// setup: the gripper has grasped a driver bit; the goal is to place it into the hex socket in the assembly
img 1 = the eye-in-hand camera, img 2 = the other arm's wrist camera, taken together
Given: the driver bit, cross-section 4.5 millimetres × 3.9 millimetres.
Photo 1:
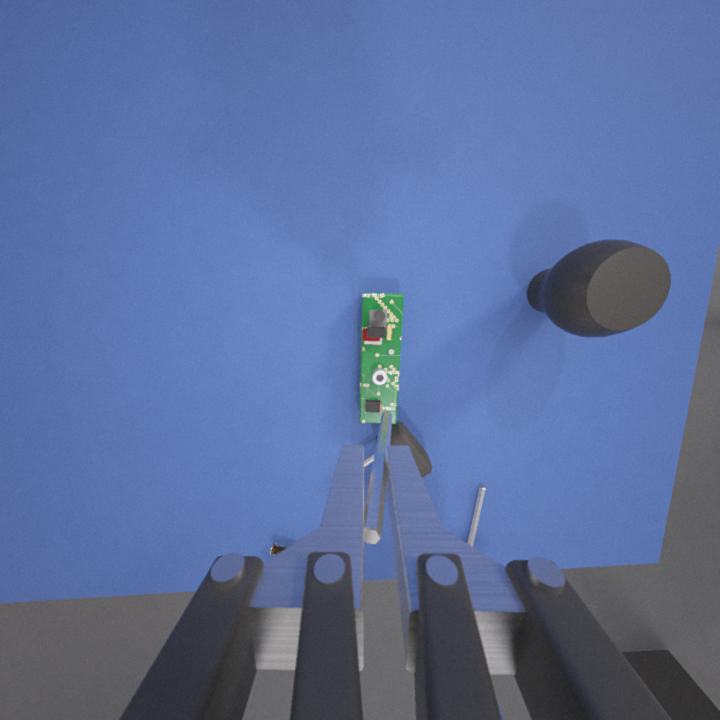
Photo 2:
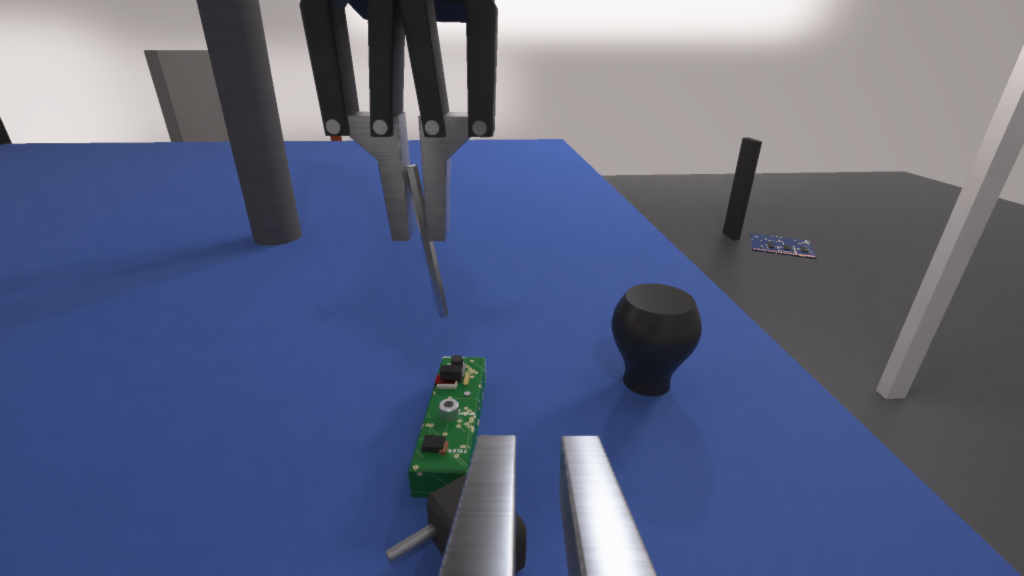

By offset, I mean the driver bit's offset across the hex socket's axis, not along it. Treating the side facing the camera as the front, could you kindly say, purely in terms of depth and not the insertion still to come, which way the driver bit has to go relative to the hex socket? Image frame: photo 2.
Toward the back
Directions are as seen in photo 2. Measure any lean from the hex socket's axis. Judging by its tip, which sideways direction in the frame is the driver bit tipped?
Right
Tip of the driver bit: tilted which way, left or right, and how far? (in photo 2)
7° to the right
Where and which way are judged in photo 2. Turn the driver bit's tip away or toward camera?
away
